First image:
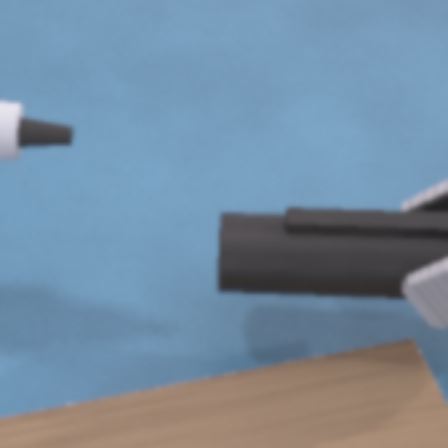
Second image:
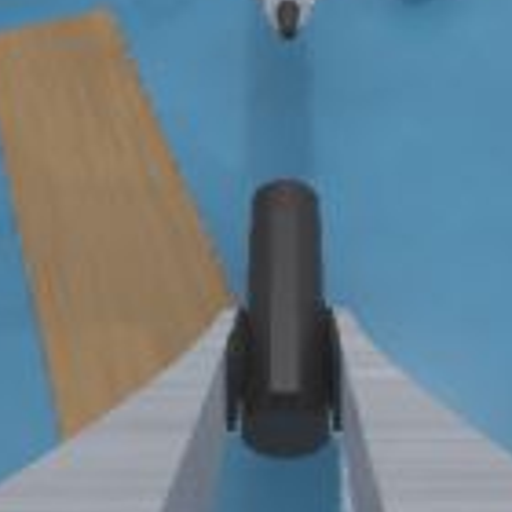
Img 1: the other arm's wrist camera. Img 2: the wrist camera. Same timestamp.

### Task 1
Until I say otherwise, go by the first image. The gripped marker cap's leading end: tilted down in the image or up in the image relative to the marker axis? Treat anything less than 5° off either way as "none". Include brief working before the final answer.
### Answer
Leading end at x=219, y=252
30 mm back along its center line: x=385, y=258
If it were straight, that would be at x=384, y=263
The difference has a component of 5.3 px up in the image
At about 5.52 px/mm, that's 5.3 / 5.52 = 1.0 mm
Its tail end leans asin(1.0 / 30) = 2° that way, so its leading end points down in the image
Answer: none
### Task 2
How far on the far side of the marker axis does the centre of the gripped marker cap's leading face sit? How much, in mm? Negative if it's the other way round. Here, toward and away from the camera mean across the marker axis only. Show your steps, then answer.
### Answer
The first image: leading end at x=219, y=252, marker at x=72, y=135
The second image: leading end at x=285, y=205, marker at x=288, y=33
Let g be the gap along the axis, d the offset away from the first image's camera, and s the offset downward in the first image
s ≈ 18.9 mm
In the first image it looks 27.9 mm out along the axis: 1.0 g + 0.09 d = 27.9
In the second image it looks -1.0 mm across the axis (right is positive): 0.76 d - 0.65 s = -1.0
Solving: g = 26.6 mm, d = 14.8 mm
Answer: 14.8
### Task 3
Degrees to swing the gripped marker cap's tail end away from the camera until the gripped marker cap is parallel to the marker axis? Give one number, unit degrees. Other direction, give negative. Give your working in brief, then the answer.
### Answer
If it were straight, the gripped marker cap would be seen about 90° from end-on
It's seen about 88° from end-on
Its tail end leans 90 - 88 = 2° closer to the camera, so its leading end points farther from the camera
Answer: 2
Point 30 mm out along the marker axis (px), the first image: x=246, y=146
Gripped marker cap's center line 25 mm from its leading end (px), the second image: x=285, y=290
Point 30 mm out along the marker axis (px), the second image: x=289, y=122
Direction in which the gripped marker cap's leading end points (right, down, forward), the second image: [0.02, -0.72, 0.69]
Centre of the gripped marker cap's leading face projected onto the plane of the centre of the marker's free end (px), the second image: x=285, y=126
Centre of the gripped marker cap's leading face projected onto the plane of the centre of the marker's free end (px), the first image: x=72, y=242
